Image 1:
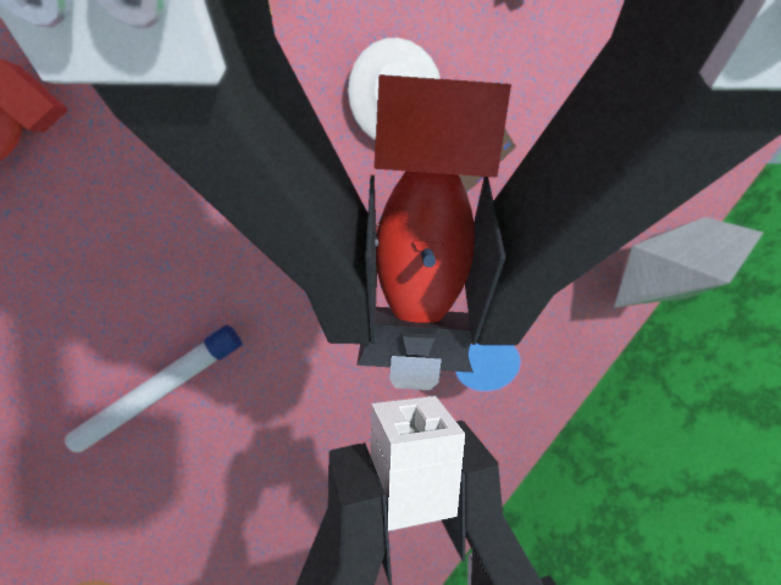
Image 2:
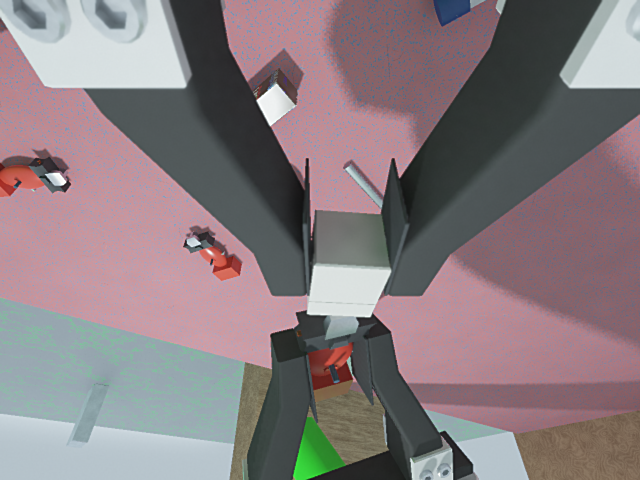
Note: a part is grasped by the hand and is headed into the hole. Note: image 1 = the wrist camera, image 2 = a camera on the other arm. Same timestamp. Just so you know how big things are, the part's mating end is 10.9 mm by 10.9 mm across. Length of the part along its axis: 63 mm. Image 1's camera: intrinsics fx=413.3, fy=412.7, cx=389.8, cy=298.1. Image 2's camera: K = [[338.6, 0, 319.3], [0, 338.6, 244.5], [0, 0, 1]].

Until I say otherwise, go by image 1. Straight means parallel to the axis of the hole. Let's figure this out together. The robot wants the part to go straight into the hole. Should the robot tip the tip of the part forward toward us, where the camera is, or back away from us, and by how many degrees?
Forward toward us, 4.5 degrees.
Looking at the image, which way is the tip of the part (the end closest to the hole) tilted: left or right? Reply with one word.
left
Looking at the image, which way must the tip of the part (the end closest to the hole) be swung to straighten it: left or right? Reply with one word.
right
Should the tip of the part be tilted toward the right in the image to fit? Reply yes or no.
yes
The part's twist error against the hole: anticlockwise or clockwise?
The twist error is clockwise.
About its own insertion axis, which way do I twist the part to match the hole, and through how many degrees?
Counterclockwise, through 16.7 degrees.
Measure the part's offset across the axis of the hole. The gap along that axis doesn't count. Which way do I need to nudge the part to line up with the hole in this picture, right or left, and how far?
Right, 1.4 mm
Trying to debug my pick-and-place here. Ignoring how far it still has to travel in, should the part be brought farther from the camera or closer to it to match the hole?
Farther
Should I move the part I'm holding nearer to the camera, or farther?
I should move it farther.
